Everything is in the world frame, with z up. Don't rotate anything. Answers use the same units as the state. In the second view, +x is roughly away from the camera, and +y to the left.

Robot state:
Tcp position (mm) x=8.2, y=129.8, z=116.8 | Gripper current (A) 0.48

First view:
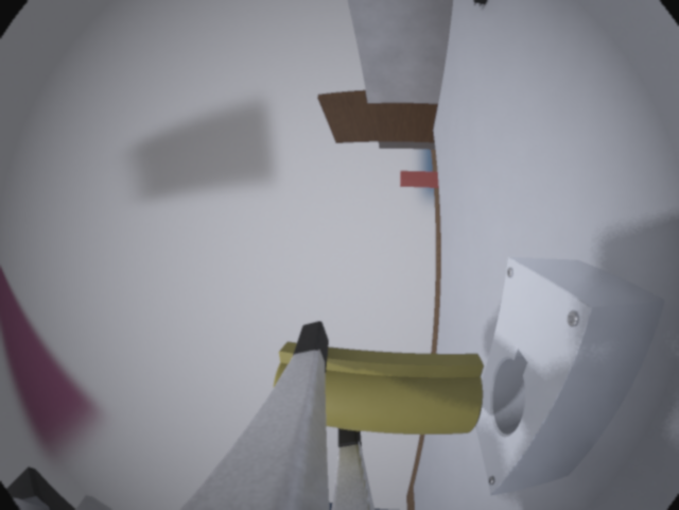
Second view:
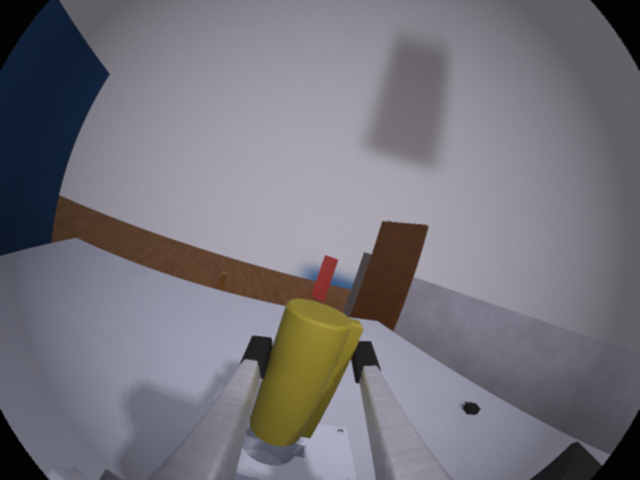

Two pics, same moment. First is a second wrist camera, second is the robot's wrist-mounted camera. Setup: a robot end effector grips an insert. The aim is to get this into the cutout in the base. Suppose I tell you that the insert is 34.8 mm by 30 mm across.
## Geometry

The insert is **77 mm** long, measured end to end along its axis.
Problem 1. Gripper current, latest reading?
0.48 A
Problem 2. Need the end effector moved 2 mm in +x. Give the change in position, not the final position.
x=2.0, y=0.0, z=0.0
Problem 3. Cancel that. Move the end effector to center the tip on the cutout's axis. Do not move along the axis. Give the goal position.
x=7.0, y=129.7, z=116.8
